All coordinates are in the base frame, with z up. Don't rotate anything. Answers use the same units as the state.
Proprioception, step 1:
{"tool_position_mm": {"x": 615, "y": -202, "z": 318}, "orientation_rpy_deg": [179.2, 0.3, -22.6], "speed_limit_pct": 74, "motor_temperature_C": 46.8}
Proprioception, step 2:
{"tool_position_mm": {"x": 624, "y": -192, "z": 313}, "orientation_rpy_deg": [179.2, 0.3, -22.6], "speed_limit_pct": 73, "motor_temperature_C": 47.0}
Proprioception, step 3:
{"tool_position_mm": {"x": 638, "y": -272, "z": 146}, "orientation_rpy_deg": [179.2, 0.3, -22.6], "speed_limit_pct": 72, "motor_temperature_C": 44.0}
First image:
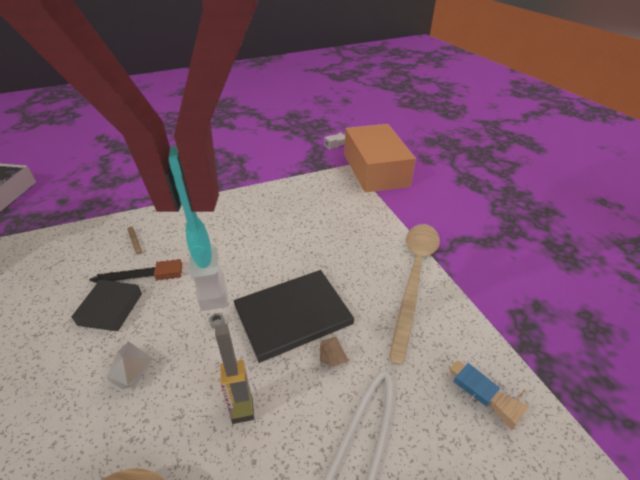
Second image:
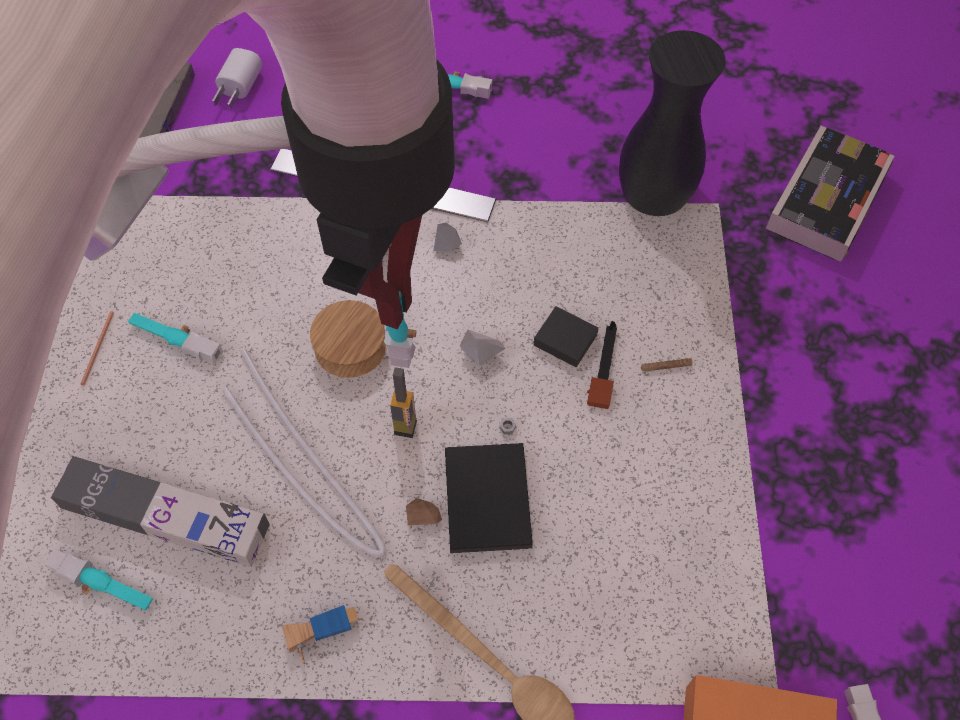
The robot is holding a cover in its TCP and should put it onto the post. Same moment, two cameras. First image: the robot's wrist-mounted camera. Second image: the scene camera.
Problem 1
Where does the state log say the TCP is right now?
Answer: {"x": 638, "y": -272, "z": 146}
